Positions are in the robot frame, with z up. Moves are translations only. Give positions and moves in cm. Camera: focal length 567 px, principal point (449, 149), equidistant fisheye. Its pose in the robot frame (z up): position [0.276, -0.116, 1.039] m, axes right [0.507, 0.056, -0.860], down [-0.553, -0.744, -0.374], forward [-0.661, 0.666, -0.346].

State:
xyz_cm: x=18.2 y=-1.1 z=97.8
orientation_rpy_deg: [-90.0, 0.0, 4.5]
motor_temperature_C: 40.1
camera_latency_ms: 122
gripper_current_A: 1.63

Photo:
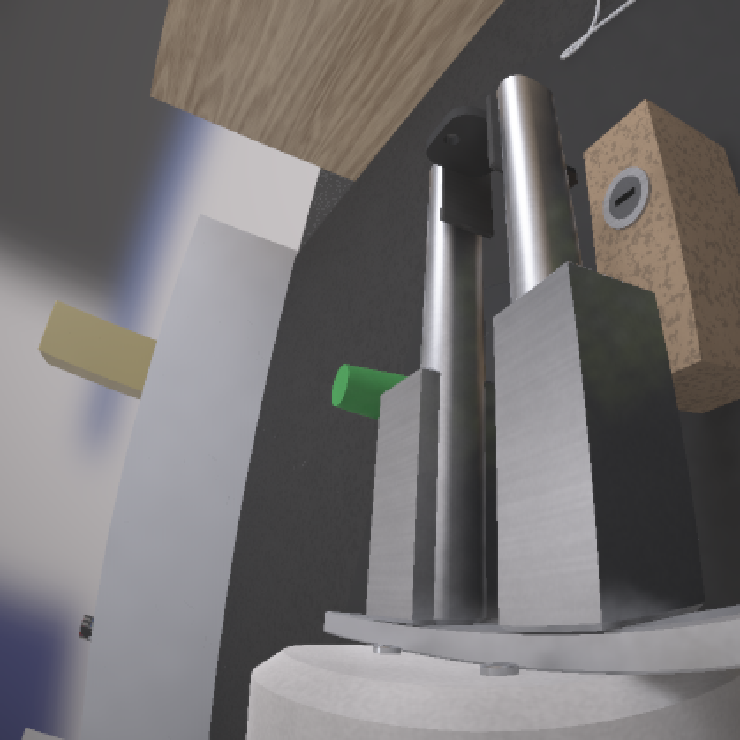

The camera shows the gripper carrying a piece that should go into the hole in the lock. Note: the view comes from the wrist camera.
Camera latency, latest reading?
122 ms
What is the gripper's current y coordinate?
-1.1 cm
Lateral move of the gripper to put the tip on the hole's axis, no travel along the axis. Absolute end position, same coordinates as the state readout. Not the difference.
x=18.2 y=-0.7 z=97.8
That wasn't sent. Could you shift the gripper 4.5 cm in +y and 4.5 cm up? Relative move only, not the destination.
x=0.0 y=4.5 z=4.5
